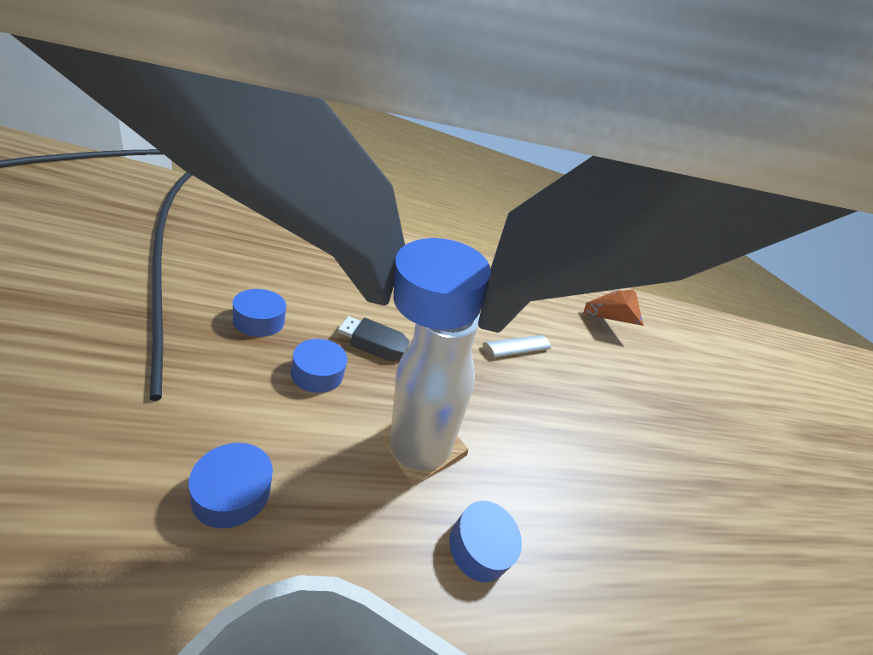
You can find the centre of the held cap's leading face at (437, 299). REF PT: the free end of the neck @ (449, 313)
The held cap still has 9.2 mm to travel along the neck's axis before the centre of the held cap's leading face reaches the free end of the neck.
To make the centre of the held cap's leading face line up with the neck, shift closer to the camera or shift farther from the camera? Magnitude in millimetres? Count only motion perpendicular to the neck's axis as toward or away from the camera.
Farther, 5.0 mm

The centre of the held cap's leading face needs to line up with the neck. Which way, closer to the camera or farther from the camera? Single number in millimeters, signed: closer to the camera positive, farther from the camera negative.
-5.0

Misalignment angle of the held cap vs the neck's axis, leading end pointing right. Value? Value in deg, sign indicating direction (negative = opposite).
1

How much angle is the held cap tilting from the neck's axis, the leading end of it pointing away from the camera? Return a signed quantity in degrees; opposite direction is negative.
-3

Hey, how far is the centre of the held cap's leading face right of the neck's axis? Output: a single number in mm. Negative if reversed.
-4.2

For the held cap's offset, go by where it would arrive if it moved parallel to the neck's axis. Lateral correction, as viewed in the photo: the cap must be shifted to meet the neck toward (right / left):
Right
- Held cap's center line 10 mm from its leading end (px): (442, 271)
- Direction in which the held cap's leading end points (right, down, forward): [-0.13, 0.72, 0.69]
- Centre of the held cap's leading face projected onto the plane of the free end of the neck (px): (433, 321)
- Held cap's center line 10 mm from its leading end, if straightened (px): (442, 272)
